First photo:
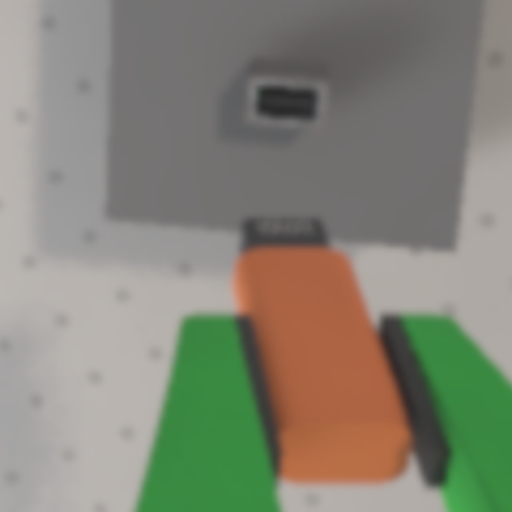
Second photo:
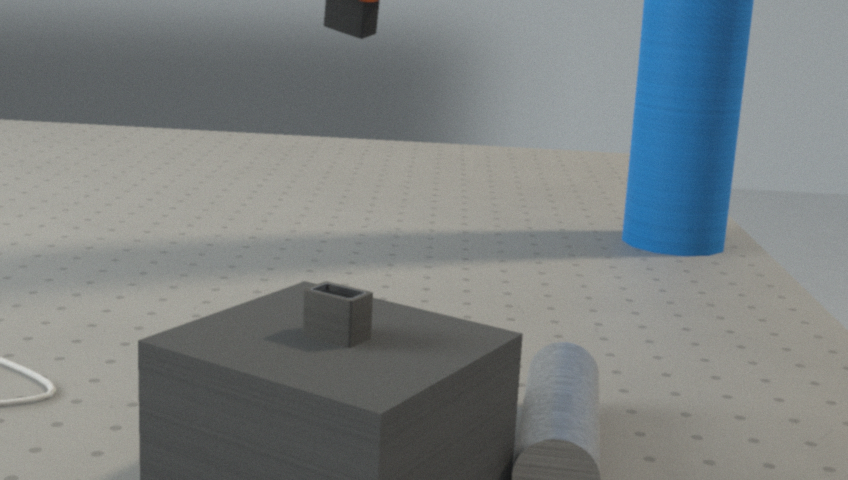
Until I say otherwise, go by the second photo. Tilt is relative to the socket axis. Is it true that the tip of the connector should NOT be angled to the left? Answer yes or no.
yes

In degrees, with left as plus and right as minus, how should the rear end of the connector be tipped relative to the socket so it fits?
+3°

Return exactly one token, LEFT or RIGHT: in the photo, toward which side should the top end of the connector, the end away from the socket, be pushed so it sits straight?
LEFT

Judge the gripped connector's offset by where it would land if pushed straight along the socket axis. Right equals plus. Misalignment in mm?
1 mm

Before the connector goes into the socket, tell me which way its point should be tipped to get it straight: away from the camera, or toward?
Toward

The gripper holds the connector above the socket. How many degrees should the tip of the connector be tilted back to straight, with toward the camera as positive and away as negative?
+14°
